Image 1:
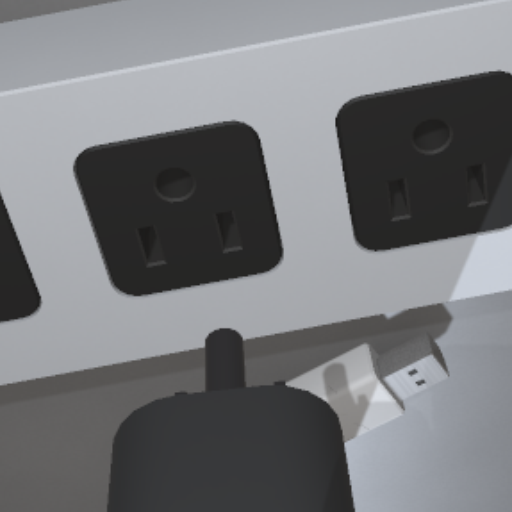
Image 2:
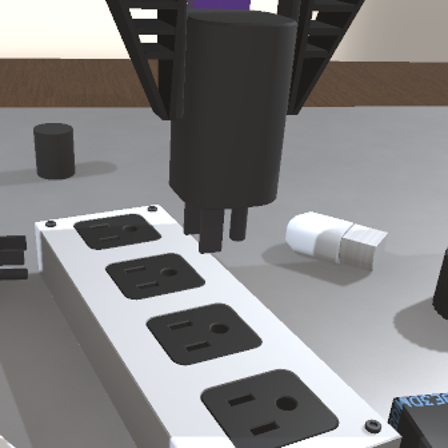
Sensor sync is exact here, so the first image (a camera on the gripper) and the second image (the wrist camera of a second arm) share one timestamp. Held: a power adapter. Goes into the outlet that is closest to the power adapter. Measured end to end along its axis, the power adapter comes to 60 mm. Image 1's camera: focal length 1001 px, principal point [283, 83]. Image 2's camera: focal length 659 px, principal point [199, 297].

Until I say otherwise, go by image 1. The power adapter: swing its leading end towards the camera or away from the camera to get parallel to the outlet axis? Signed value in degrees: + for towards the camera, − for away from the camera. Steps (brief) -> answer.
Leading end at [228, 373]
20 mm back along its center line: [233, 507]
If it were straight, that would be at [236, 509]
The difference has a component of 1.7 px towards the camera
At about 5.86 px/mm, that's 1.7 / 5.86 = 0.3 mm
Its tail end leans asin(0.3 / 20) = 1° that way, so its leading end points away from the camera
Final answer: 1
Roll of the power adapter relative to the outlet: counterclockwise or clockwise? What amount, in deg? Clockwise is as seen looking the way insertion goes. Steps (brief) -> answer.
Across its leading end, its midline runs from [173, 379] to [283, 367]
Matched to the outlet, that would run from [174, 383] to [283, 363]
So it's rolled about 5° clockwise
Final answer: 5 degrees clockwise
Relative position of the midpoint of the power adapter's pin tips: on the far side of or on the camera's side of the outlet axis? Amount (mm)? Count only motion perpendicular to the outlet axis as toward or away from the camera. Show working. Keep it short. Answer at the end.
Image 1: leading end at [228, 373], outlet at [182, 214]
Image 2: leading end at [218, 241], outlet at [203, 331]
Let g be the gap along the axis, d the offset away from image 1's camera, and s the offset to the right in image 1
s ≈ 5.7 mm
In image 1 it looks 20.3 mm out along the axis: 0.61 g + 0.79 d - 0.02 s = 20.3
In image 2 it looks 26.3 mm out along the axis: 0.83 g - 0.17 d - 0.53 s = 26.3
Solving: g = 35.1 mm, d = -1.2 mm
Final answer: 1.2 mm to the camera's side
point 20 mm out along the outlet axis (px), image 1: [183, 301]
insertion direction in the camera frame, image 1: [-0.09, -0.50, 0.86]
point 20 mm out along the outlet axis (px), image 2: [206, 277]
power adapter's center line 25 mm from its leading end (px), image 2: [224, 156]
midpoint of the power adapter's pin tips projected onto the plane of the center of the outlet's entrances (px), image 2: [211, 341]
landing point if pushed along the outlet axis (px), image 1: [218, 206]
